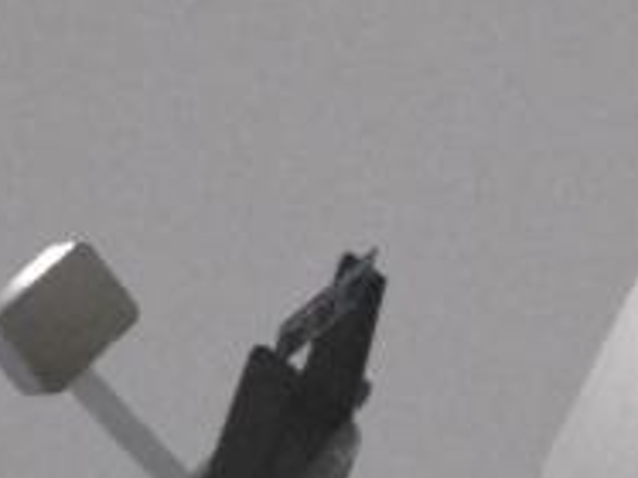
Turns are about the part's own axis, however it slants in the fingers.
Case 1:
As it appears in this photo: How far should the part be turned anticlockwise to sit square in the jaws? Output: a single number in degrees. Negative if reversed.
7
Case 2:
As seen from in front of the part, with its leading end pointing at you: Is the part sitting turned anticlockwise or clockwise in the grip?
clockwise
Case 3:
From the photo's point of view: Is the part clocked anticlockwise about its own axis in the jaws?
no
